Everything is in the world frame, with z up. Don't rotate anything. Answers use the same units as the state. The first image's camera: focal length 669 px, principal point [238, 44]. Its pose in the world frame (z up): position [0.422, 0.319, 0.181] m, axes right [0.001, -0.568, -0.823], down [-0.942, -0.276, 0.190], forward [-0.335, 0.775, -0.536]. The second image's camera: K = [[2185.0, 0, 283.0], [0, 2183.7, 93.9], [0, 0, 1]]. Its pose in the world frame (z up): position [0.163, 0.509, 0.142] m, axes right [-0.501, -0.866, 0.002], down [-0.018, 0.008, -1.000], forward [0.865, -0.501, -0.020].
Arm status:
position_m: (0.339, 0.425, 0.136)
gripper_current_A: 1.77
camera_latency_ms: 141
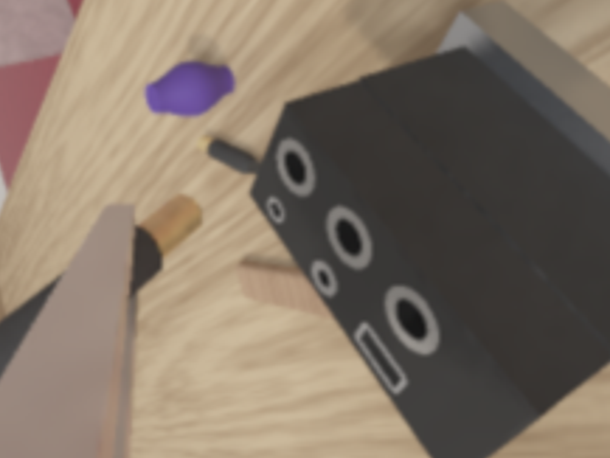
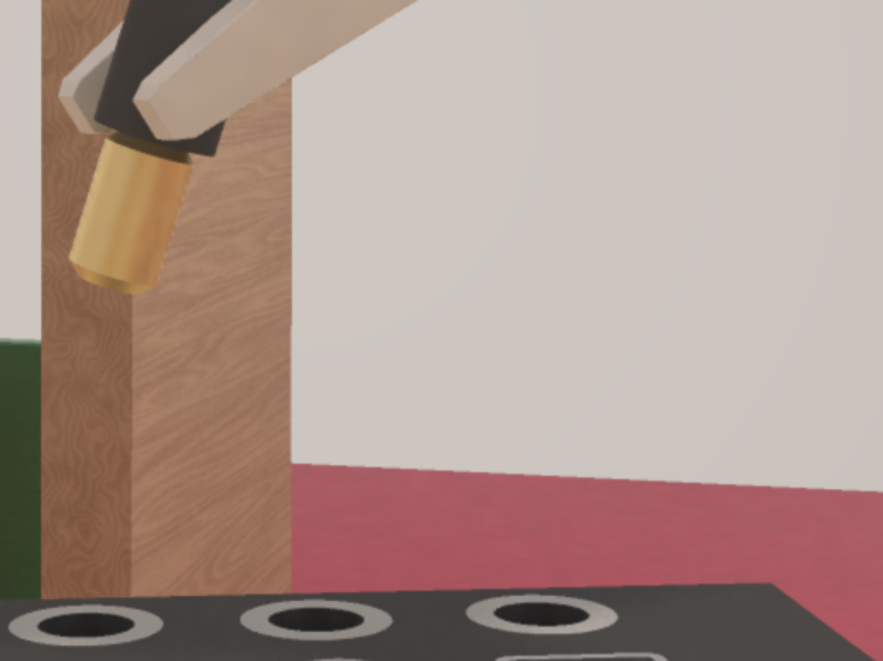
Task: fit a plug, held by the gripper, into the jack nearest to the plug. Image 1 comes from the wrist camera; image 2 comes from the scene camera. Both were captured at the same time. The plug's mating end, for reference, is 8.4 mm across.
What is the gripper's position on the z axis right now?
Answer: 0.136

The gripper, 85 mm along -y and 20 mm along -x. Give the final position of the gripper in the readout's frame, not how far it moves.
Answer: (0.319, 0.340, 0.136)

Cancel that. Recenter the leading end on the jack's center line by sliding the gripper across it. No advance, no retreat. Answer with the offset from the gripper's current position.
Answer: (-0.002, 0.003, 0.000)
